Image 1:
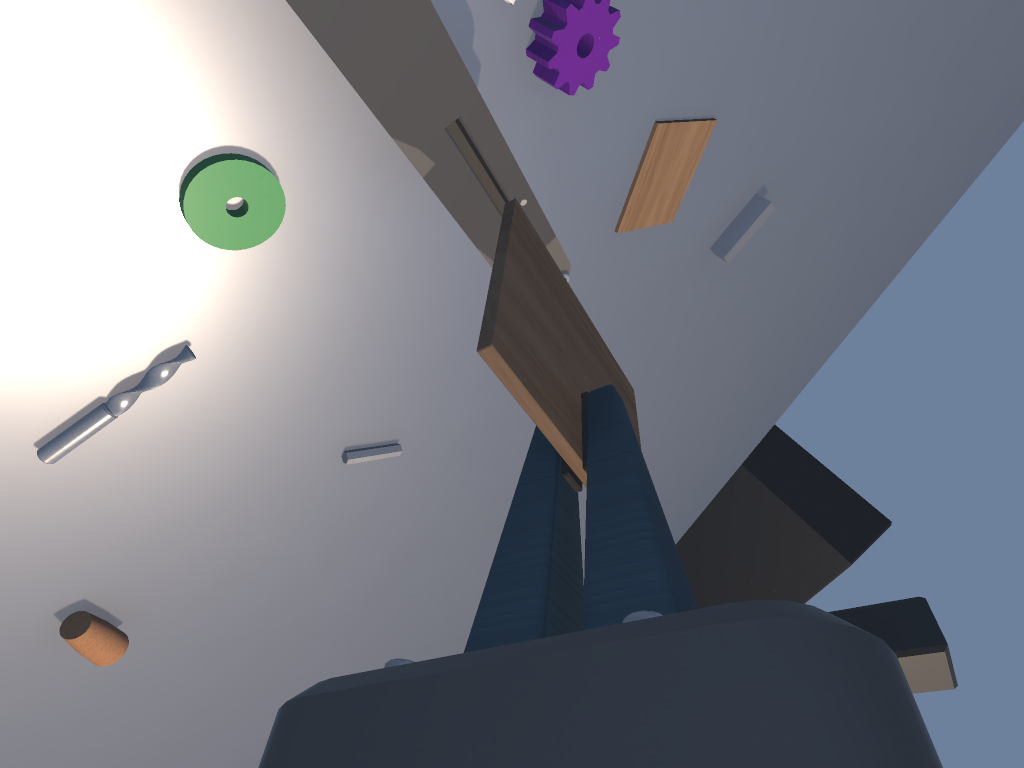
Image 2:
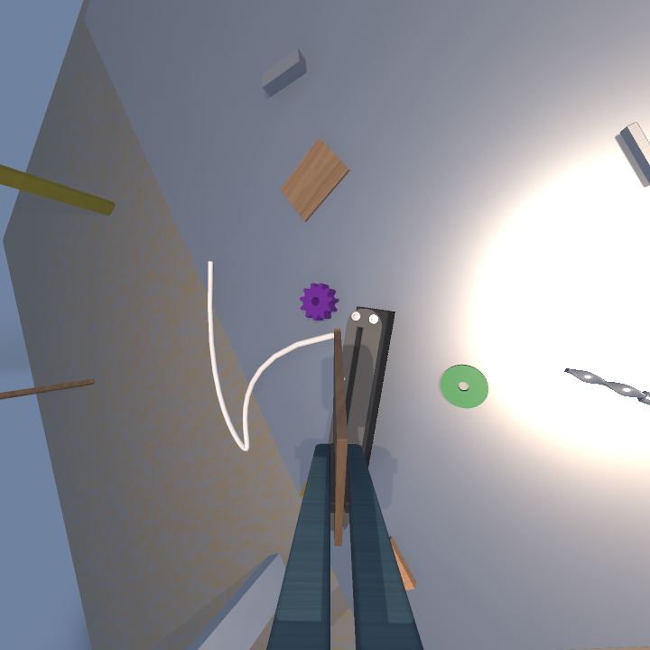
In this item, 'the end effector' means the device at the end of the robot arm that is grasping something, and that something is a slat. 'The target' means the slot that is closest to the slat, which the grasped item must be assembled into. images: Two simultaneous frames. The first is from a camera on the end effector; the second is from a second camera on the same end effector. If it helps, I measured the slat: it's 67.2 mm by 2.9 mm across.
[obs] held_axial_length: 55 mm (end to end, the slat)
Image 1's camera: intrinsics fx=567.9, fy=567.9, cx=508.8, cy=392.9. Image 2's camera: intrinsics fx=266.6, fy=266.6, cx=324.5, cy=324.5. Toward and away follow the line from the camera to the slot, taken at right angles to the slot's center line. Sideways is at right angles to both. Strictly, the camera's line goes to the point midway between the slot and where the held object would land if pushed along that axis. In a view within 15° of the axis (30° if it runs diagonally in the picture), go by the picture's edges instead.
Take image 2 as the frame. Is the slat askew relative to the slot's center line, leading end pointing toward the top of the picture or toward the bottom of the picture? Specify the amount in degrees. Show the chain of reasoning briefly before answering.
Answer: Leading end at [336, 384]
50 mm back along its center line: [339, 488]
If it were straight, that would be at [293, 423]
The difference has a component of 70.9 px toward the bottom of the picture
At about 2.91 px/mm, that's 70.9 / 2.91 = 24.4 mm
Its back end leans asin(24.4 / 50) = 29° that way, so its leading end points toward the top of the picture
Answer: Up, 29°
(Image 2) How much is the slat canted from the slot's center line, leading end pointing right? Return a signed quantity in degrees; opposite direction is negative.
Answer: -15
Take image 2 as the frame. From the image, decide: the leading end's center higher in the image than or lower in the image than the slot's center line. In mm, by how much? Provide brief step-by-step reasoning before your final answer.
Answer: Leading end at [336, 384], slot at [351, 380]
Gap along the axis ≈ 35.3 mm
Pushed straight in, it lands at [351, 370]
Its miss has a component of 9.8 px toward the top of the picture
Scale that way ≈ 1.57 px/mm
Offset = 9.8 / 1.57 = 6.2 mm
Answer: Higher, 6.2 mm
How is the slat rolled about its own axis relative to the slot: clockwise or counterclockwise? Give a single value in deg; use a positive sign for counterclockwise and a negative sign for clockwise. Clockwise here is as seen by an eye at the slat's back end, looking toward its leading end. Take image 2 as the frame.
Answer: 4
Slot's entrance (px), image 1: [508, 212]
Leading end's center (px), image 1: [577, 307]
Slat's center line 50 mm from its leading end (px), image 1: [579, 451]
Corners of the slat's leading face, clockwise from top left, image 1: [504, 203], [515, 197], [634, 389], [624, 392]
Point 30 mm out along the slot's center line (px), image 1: [558, 284]
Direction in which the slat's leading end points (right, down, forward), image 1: [0.08, -0.68, 0.73]
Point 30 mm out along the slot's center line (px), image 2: [338, 393]
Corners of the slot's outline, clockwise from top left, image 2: [357, 327], [362, 327], [345, 432], [340, 430]
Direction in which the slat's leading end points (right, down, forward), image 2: [0.02, -0.52, 0.85]
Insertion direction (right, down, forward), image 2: [0.32, -0.04, 0.95]
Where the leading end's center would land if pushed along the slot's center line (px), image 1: [518, 223]
